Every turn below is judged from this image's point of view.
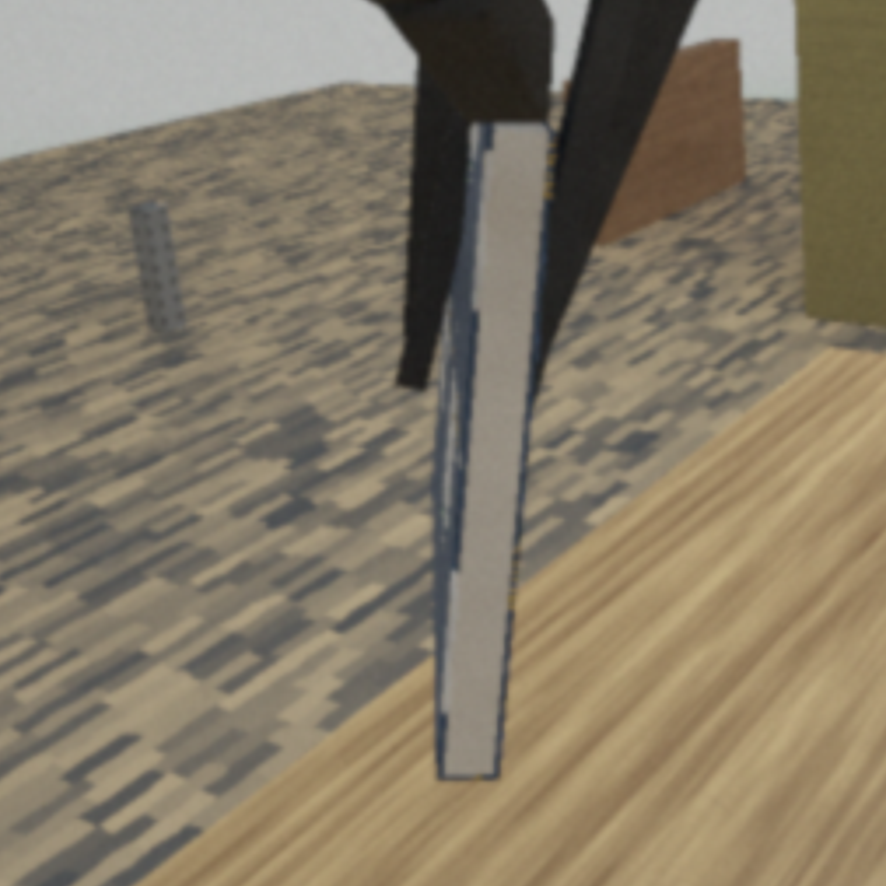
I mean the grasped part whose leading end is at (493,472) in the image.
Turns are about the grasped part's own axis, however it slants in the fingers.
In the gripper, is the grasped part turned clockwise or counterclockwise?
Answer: counterclockwise
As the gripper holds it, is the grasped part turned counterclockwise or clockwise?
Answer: counterclockwise
